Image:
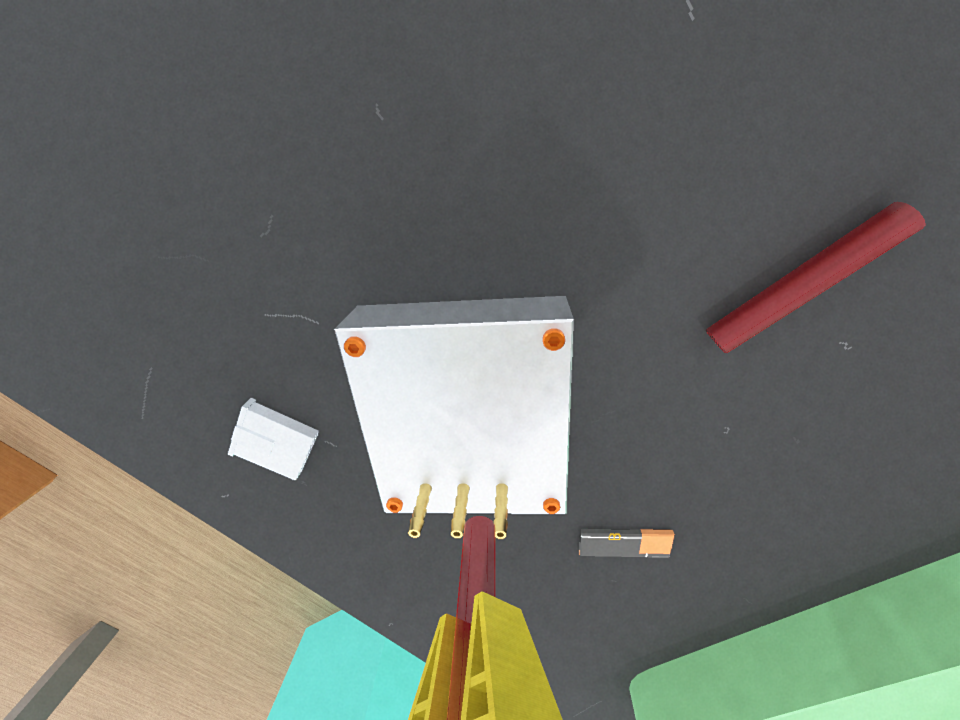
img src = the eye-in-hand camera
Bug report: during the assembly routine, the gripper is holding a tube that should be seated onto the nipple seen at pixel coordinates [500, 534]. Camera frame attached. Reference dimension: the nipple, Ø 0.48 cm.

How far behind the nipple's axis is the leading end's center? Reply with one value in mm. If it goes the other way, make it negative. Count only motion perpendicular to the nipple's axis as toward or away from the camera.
-4
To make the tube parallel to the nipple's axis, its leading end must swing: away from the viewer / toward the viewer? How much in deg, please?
toward, 7°
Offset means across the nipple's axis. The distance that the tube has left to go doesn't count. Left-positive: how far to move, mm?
-7 mm
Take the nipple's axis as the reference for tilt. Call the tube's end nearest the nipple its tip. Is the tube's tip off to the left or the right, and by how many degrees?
The left, 2°
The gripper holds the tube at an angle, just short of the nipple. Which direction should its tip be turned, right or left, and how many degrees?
Right, 2 degrees
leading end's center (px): (479, 527)
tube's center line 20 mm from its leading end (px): (477, 585)
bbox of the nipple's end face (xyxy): [494, 530, 506, 538]
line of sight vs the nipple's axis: 52°
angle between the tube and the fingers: 11°
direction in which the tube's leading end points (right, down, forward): [0.03, -0.36, 0.93]
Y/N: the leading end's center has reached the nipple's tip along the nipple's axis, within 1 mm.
yes
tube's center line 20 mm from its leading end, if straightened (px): (474, 591)
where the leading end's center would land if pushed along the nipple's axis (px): (480, 524)
